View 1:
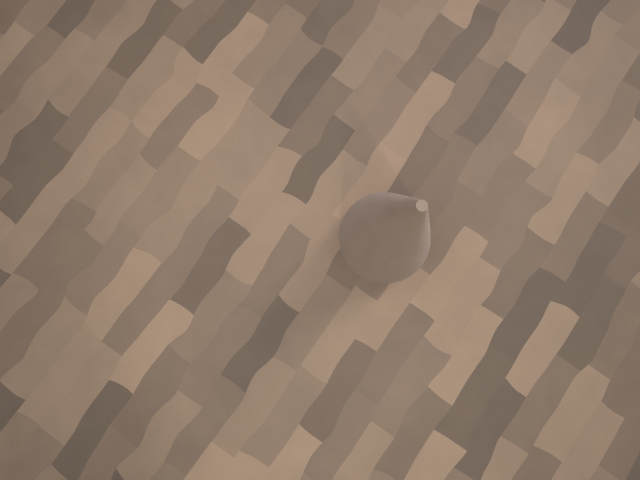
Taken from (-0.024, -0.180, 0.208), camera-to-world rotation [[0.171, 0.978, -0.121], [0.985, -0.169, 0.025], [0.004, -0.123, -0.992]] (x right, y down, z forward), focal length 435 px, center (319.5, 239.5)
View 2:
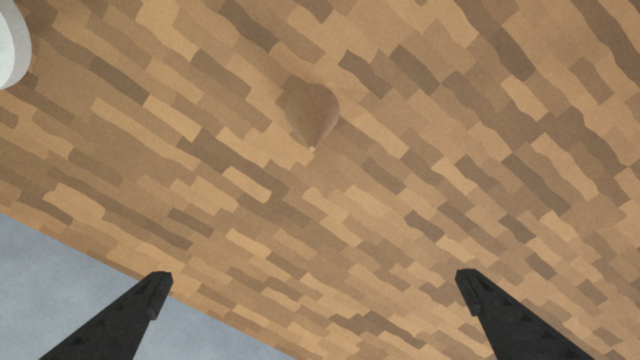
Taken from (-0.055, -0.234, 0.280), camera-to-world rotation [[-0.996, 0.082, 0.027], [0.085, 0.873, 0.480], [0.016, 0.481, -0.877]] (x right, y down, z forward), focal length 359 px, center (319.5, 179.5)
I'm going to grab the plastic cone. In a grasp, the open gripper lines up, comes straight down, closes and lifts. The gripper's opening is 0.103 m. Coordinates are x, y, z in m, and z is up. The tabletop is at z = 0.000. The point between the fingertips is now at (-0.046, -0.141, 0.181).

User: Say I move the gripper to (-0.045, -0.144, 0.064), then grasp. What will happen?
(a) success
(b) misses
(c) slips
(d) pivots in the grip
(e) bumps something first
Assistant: a
